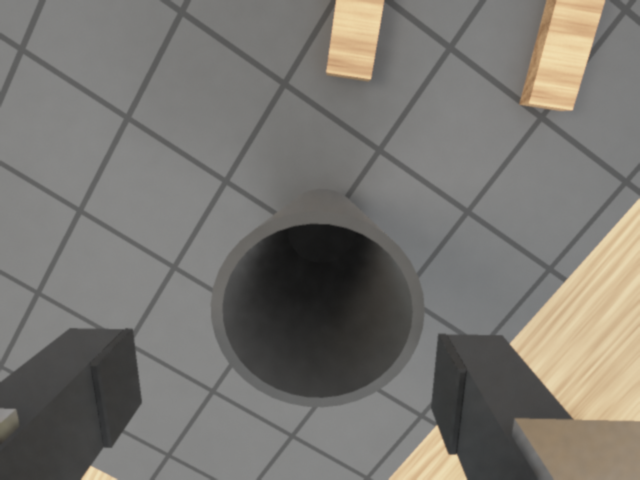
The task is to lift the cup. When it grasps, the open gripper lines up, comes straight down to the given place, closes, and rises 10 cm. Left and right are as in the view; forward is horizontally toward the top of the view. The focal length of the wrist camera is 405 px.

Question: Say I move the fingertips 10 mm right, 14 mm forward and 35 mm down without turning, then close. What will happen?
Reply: It's held firmly, and lifts cleanly.
